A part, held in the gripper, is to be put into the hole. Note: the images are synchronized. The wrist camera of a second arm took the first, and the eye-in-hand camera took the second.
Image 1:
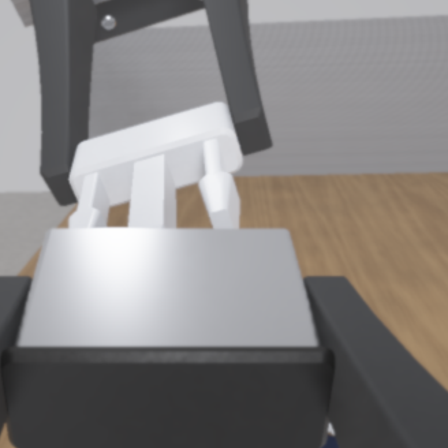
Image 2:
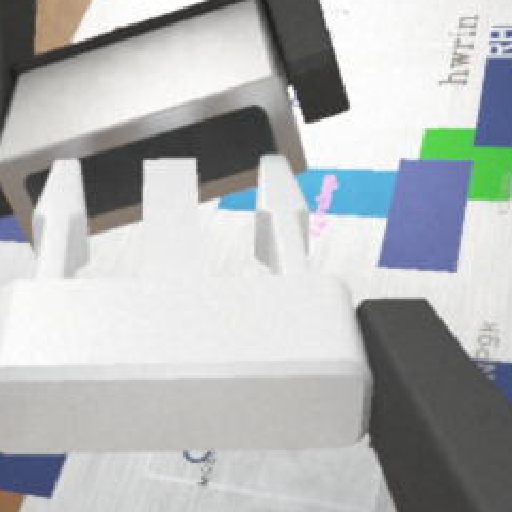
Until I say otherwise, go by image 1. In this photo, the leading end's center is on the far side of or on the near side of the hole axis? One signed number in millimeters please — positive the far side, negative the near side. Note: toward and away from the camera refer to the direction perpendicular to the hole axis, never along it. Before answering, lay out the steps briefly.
Image 1: leading end at (152, 248), hole at (167, 265)
Image 2: leading end at (170, 184), hole at (150, 168)
Let g be the gap along the axis, d the offset away from image 1's camera, and s the offset to the right in image 1
s ≈ -2.6 mm
In image 1 it looks 3.0 mm out along the axis: 0.59 g - 0.81 d - 0.02 s = 3.0
In image 2 it looks 2.0 mm out along the axis: 0.48 g + 0.82 d + 0.31 s = 2.0
Solving: g = 5.4 mm, d = 0.3 mm
Final answer: 0.3
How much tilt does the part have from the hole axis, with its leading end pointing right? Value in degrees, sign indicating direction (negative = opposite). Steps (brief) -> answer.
Leading end at (152, 248)
30 mm back along its center line: (155, 166)
If it were straight, that would be at (155, 166)
The difference has a component of 0.2 px right
At about 4.76 px/mm, that's 0.2 / 4.76 = 0.0 mm
Its rear end leans asin(0.0 / 30) = 0° that way
Final answer: 0
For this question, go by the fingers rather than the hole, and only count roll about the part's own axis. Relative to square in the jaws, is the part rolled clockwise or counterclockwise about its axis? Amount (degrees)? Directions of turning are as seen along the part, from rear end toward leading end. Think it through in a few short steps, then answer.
Across its leading end, its midline runs from (74, 268) to (233, 226)
Square in the fingers, that would run from (74, 268) to (233, 226)
So it's rolled about 0°
Final answer: 0°
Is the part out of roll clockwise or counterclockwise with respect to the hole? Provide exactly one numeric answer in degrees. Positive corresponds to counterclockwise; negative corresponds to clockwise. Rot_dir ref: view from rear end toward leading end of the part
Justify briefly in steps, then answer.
Across its leading end, its midline runs from (74, 268) to (233, 226)
Matched to the hole, that would run from (69, 248) to (235, 248)
So it's rolled about 18° clockwise
Final answer: -18
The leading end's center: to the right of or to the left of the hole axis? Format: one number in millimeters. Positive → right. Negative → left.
-2.6
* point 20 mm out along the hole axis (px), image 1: (167, 203)
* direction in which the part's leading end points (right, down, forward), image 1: [0.00, 0.50, -0.87]
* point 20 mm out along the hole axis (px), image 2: (149, 254)
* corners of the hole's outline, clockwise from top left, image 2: (19, 176), (262, 101), (282, 160), (45, 231)
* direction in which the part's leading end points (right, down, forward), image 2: [0.00, -0.48, 0.87]
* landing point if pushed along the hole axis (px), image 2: (170, 164)
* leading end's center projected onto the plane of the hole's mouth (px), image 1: (151, 266)
